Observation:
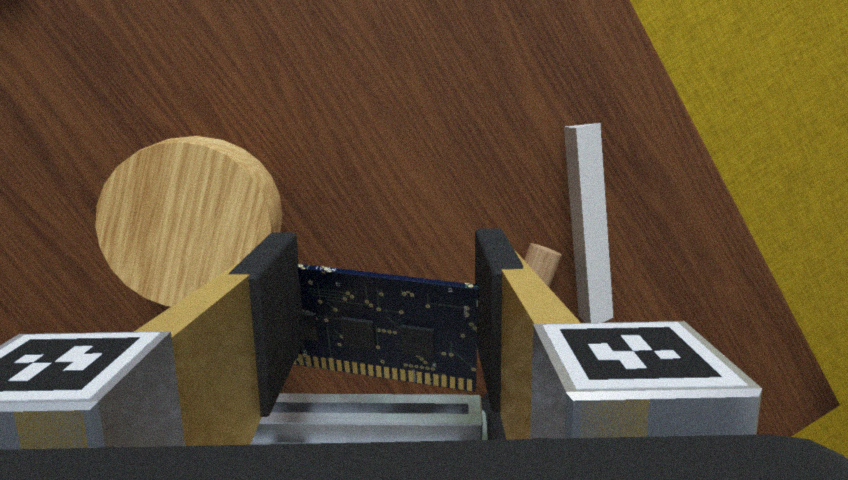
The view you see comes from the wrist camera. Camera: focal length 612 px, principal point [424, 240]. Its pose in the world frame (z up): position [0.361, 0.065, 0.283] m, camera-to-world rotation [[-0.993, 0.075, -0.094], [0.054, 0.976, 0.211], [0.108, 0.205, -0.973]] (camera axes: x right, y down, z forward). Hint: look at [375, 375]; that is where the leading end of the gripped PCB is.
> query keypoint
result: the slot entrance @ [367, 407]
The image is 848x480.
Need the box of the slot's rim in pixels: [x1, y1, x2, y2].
[265, 402, 468, 413]
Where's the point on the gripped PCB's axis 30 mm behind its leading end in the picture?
[366, 273]
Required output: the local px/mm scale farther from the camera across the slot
3.0
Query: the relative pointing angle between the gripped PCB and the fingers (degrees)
72.0°
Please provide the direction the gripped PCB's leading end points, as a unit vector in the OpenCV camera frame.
[0.02, 0.85, 0.53]
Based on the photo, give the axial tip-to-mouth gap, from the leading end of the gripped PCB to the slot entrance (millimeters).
11 mm
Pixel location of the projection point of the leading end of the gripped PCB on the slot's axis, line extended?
[364, 374]
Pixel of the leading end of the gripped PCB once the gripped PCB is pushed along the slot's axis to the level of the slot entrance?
[377, 408]
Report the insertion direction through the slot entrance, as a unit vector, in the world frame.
[0.00, 0.94, -0.34]
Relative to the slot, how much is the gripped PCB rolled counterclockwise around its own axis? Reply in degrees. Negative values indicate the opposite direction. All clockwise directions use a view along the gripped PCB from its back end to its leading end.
-11.6
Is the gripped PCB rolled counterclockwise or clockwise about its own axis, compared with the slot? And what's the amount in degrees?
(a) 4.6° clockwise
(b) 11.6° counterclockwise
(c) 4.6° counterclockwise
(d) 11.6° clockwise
d
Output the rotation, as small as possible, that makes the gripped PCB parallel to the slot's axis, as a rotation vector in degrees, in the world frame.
[0, 0, 0]
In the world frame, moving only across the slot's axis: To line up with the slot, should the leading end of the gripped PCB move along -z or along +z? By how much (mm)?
0 mm
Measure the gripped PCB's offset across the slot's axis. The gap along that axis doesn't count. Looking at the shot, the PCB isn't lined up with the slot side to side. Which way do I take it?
Left
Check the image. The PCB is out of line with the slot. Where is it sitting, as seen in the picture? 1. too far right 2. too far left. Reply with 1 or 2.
1
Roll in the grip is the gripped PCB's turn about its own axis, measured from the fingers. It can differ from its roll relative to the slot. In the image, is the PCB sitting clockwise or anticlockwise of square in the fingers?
clockwise
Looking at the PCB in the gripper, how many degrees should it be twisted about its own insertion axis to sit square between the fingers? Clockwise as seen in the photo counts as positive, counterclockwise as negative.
-13.6°
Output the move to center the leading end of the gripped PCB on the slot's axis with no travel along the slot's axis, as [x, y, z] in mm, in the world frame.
[2.6, -0.1, -0.4]
